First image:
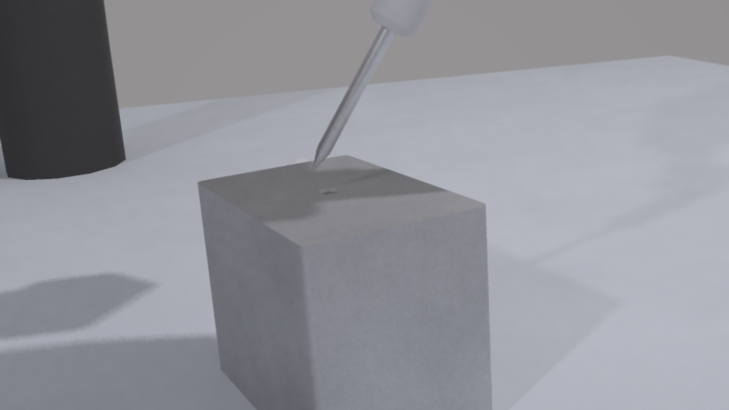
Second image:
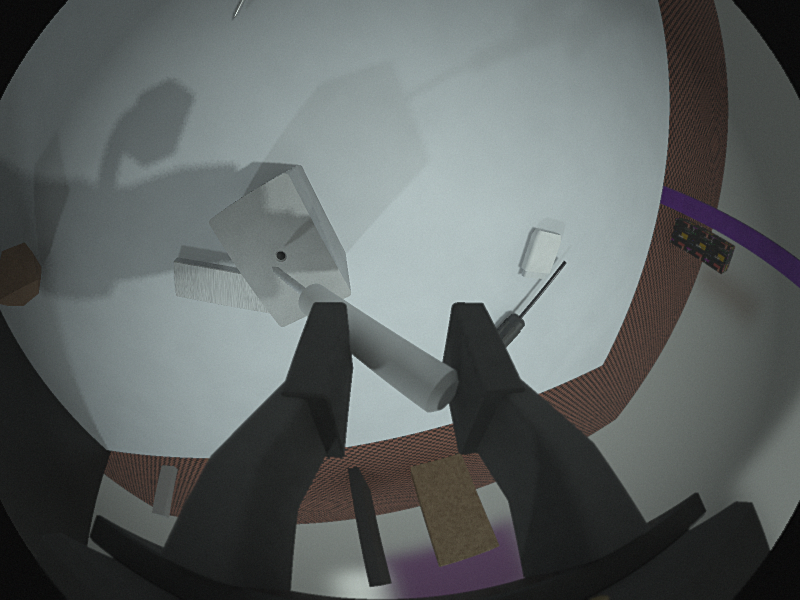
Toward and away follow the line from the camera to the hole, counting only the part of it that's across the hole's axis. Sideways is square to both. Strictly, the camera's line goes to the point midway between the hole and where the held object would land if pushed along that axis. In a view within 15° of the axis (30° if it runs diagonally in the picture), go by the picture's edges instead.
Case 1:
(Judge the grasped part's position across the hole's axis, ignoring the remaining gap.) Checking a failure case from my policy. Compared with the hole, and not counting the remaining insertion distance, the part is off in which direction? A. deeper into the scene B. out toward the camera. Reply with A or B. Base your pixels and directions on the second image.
A
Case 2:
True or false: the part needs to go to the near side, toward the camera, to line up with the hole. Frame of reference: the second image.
True
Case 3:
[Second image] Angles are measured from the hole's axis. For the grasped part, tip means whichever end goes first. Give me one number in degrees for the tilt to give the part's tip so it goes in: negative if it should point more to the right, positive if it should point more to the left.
-27°
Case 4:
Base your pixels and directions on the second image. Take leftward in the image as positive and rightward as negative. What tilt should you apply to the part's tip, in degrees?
-27°
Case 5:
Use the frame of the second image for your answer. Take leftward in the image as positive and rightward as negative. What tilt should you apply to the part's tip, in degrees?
-27°
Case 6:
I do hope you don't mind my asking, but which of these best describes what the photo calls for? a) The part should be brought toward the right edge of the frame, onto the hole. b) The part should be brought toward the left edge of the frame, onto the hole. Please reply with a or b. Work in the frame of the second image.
a
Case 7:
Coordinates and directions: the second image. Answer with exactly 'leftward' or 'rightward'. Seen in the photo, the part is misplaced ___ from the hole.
leftward
